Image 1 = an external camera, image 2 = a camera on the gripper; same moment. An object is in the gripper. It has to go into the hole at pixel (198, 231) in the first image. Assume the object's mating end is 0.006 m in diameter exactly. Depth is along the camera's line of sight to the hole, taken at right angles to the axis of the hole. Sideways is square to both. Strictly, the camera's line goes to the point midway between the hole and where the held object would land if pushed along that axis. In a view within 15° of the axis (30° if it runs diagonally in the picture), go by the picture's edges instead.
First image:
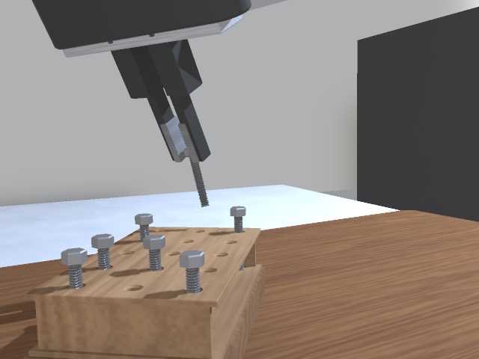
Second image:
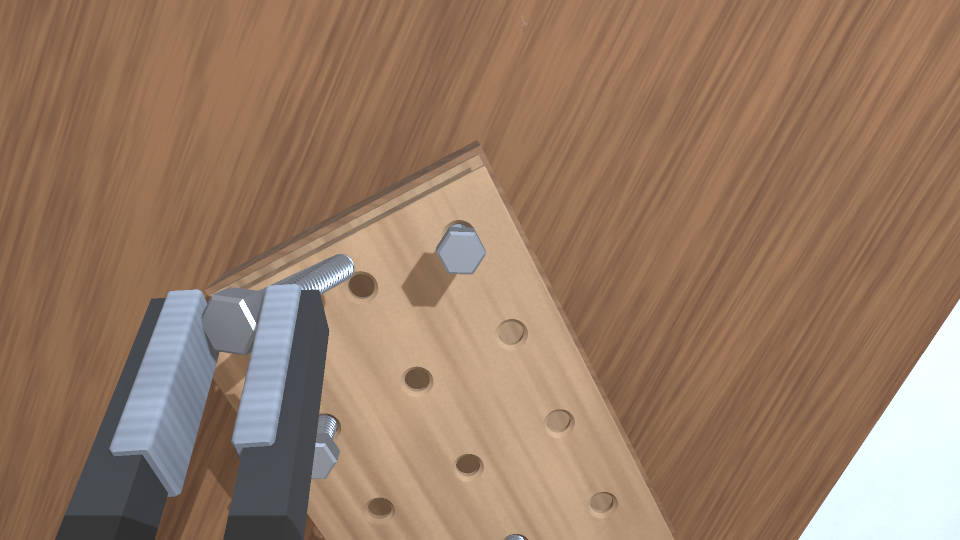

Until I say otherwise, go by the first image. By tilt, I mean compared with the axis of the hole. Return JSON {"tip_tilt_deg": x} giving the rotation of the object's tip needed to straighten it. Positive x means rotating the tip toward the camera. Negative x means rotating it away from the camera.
{"tip_tilt_deg": -13}
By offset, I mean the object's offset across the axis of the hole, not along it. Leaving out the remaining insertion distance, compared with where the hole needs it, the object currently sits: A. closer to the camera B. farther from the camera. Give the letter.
B
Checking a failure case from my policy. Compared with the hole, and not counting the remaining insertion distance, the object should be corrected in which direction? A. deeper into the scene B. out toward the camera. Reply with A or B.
B
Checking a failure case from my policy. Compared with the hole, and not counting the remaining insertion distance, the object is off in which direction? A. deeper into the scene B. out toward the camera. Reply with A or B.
A
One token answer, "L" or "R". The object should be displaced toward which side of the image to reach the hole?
L
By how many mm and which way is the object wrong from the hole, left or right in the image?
5.0 mm right
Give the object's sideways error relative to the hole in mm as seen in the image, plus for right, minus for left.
+5.0 mm
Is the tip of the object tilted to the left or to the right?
The tip is tilted to the right.
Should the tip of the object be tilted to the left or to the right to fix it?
The tip should be tilted to the left.
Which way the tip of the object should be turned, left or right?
It should be turned to the left.
